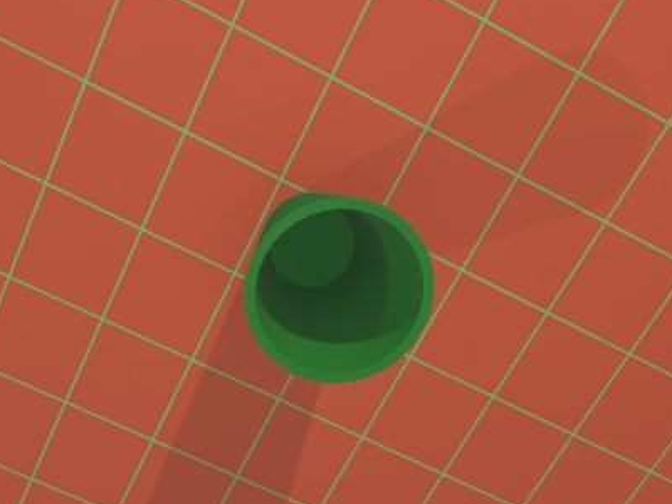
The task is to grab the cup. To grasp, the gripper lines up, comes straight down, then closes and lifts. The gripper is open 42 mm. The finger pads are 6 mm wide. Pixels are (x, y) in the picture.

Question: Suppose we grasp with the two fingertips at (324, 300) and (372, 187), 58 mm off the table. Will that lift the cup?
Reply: Yes.
